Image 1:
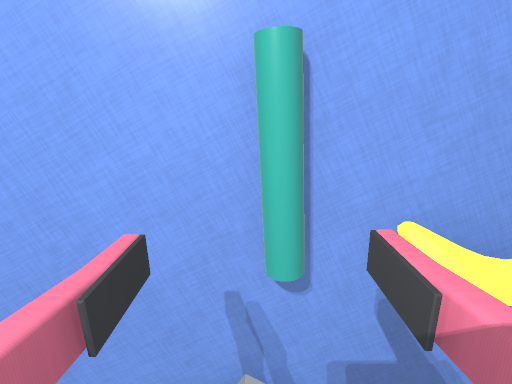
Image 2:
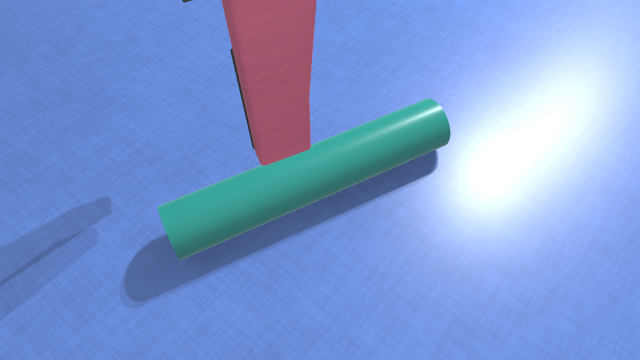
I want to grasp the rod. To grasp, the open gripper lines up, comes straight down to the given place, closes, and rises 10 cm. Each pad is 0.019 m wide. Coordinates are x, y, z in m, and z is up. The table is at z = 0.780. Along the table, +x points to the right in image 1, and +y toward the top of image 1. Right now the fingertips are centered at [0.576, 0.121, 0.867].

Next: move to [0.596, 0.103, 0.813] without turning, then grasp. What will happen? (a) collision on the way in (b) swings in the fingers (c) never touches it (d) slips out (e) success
c
